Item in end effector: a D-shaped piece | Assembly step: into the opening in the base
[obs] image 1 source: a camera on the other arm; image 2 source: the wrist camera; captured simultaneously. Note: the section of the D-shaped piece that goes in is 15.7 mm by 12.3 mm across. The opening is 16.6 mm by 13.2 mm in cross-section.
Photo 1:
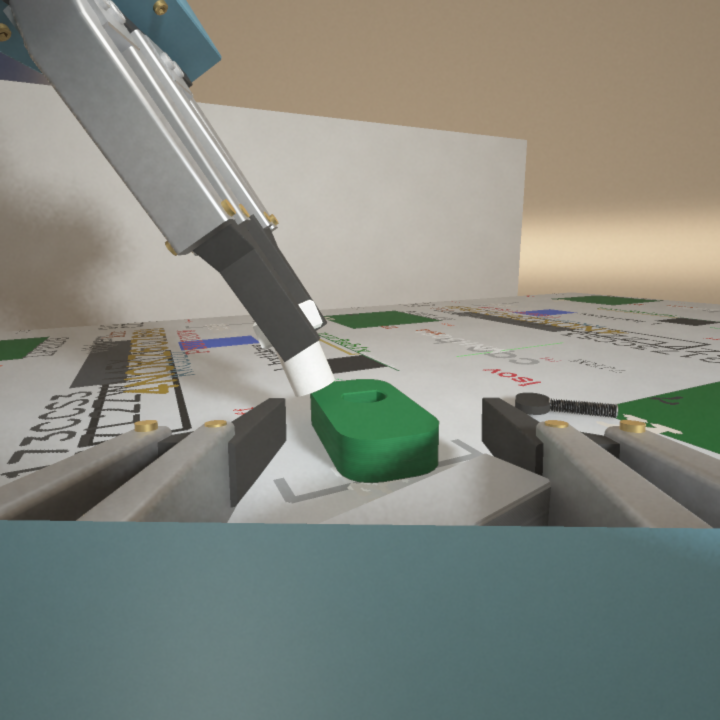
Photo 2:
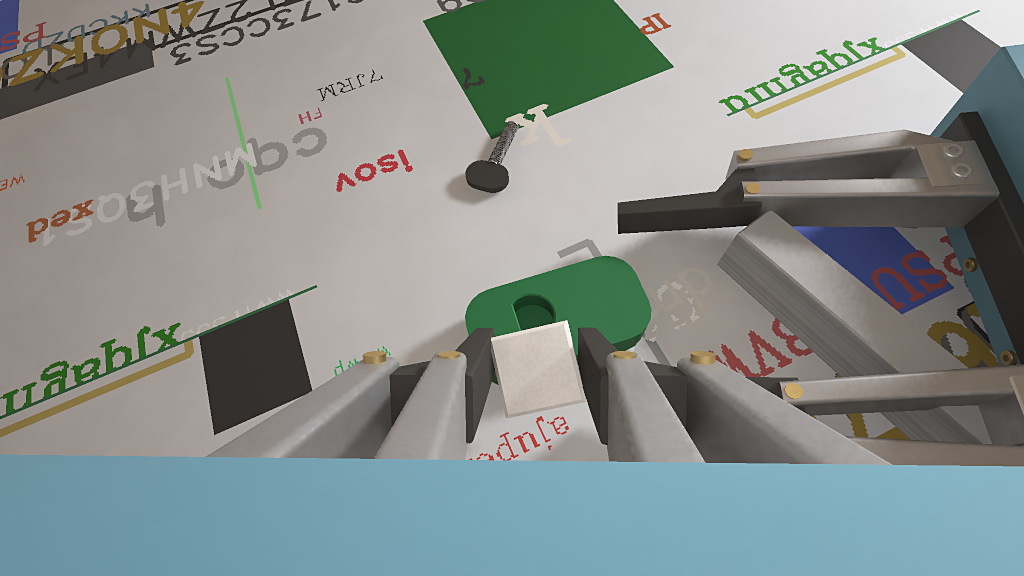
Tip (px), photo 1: (315, 387)
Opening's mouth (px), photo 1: (364, 395)
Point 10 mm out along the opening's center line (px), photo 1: (363, 369)
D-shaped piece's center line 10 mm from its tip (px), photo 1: (304, 362)
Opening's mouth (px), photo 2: (531, 316)
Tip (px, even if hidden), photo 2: (544, 361)
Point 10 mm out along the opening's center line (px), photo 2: (530, 304)
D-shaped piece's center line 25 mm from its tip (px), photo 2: (537, 368)
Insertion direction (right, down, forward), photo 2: [0.07, 0.43, 0.90]
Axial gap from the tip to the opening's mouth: 5 mm
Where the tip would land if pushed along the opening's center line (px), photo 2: (544, 365)
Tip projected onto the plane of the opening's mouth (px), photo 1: (315, 399)
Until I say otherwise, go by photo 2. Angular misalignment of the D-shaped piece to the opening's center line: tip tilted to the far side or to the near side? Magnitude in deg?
Far side, 21 deg
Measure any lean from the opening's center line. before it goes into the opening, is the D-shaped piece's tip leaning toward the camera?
no
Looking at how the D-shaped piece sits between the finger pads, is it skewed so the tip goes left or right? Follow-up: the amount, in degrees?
Right, 5 deg
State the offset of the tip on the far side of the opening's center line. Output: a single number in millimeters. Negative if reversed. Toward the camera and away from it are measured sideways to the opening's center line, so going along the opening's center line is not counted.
-18
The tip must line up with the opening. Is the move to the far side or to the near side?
Far side
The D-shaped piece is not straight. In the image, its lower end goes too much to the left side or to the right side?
right
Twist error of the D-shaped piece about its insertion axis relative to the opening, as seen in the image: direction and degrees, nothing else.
clockwise 6°
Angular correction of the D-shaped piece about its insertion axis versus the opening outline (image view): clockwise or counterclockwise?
counterclockwise
